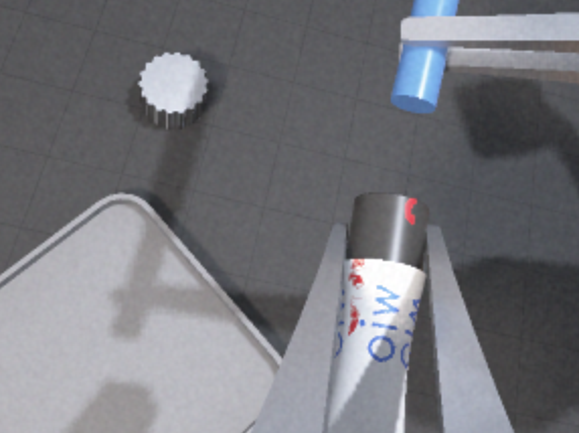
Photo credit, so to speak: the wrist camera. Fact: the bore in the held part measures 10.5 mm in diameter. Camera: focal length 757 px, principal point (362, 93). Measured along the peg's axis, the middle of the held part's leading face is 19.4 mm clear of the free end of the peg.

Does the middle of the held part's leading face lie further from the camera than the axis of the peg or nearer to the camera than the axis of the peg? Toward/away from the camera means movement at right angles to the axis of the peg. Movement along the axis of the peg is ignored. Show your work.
Leading end at (391, 204), peg at (412, 104)
Gap along the axis ≈ 19.4 mm
Pushed straight on, it lands at (410, 122)
Its miss has a component of 17.7 px further from the camera
Scale that way ≈ 1.5 px/mm
Offset = 17.7 / 1.5 = 11.8 mm
So: Further
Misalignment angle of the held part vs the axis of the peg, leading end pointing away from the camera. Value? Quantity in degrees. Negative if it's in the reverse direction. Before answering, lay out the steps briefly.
If it were straight, the held part would be seen about 78° from end-on
It's seen about 73° from end-on
Its rear end leans 78 - 73 = 5° nearer to the camera, so its leading end points further from the camera
So: 5
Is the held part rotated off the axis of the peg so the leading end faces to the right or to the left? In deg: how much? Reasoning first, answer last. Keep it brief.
Leading end at (391, 204)
30 mm back along its center line: (372, 347)
If it were straight, that would be at (359, 345)
The difference has a component of 13.2 px to the right
At about 4.96 px/mm, that's 13.2 / 4.96 = 2.7 mm
Its rear end leans asin(2.7 / 30) = 5° that way, so its leading end points to the left
So: 5 degrees left
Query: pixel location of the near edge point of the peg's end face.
(414, 96)
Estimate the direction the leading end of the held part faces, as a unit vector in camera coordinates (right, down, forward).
[0.14, -0.90, 0.42]
